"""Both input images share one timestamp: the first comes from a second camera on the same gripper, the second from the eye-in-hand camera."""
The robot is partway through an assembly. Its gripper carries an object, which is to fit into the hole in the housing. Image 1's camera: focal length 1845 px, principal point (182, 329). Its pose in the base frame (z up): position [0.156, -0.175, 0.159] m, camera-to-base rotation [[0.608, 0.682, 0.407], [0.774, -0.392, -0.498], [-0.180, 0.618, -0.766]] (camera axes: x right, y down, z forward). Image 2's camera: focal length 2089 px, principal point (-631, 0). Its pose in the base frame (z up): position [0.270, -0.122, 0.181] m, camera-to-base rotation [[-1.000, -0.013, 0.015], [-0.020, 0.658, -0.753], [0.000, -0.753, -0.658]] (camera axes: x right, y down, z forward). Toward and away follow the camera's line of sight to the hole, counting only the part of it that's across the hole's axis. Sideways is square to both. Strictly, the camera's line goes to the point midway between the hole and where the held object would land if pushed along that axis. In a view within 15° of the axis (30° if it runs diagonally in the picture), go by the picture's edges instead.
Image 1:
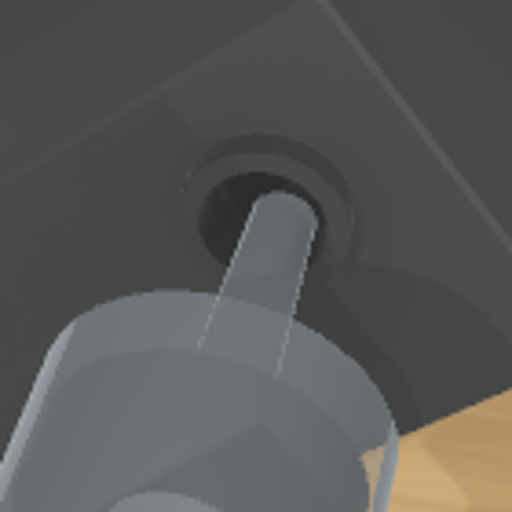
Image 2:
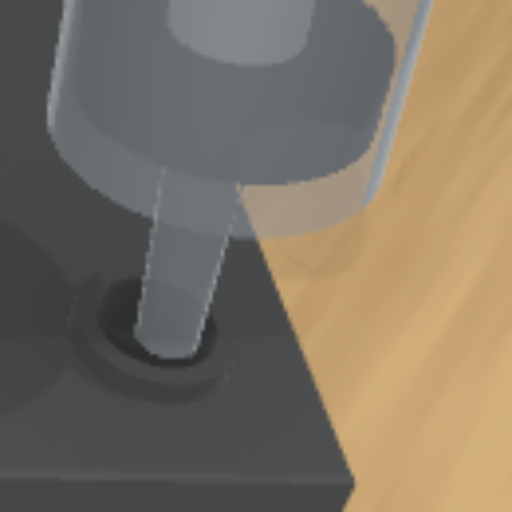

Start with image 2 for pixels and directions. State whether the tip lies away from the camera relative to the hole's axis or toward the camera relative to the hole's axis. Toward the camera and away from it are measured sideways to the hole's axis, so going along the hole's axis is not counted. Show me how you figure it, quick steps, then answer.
Image 2: tip at (166, 338), hole at (156, 321)
Image 1: tip at (284, 217), hole at (262, 227)
Let g be the gap along the axis, d the offset away from image 2's camera, and s the offset to the right in image 2
s ≈ 1.1 mm
In image 2 it looks -1.0 mm out along the axis: 0.7 g + 0.72 d = -1.0
In image 1 it looks 1.3 mm across the axis (right is positive): -0.95 d - 0.33 s = 1.3
Solving: g = 0.4 mm, d = -1.8 mm
=> toward
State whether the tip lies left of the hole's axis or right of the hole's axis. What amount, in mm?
right, 1.1 mm
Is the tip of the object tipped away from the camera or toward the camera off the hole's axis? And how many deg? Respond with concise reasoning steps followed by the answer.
Tip at (166, 338)
30 mm back along its center line: (235, 29)
If it were straight, that would be at (273, 63)
The difference has a component of 23.5 px away from the camera
At about 8.78 px/mm, that's 23.5 / 8.78 = 2.7 mm
Its tail end leans asin(2.7 / 30) = 5° that way, so its tip points toward the camera
=> toward, 5°
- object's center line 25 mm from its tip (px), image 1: (199, 479)
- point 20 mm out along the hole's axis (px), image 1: (217, 406)
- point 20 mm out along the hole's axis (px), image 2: (222, 147)
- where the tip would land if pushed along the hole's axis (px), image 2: (165, 342)
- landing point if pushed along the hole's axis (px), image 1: (285, 213)
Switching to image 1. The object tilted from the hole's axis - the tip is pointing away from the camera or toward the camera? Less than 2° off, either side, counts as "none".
toward
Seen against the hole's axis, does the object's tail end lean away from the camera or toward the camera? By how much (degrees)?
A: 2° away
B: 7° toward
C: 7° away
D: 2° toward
C
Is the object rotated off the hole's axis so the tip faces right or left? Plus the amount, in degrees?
right, 3°
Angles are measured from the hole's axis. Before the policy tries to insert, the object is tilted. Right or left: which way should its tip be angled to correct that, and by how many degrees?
Left, 3 degrees
